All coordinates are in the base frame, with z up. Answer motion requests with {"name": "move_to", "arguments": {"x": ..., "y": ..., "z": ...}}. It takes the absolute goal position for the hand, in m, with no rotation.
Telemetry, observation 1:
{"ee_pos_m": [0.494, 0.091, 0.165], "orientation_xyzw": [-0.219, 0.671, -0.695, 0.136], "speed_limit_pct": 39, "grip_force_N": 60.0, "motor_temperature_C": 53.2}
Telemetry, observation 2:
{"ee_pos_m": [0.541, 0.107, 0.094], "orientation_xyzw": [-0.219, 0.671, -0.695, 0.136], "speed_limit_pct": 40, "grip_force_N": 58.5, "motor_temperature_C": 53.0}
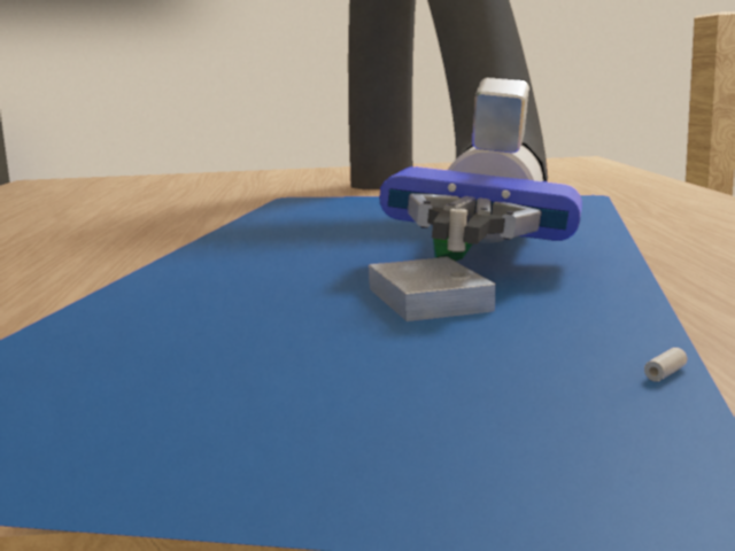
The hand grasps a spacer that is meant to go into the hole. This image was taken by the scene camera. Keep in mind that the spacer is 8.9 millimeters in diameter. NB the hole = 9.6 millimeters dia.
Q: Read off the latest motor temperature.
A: 53.0 C
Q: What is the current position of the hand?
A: [0.541, 0.107, 0.094]
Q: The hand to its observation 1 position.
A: {"name": "move_to", "arguments": {"x": 0.494, "y": 0.091, "z": 0.165}}
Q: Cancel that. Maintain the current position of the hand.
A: {"name": "move_to", "arguments": {"x": 0.541, "y": 0.107, "z": 0.094}}
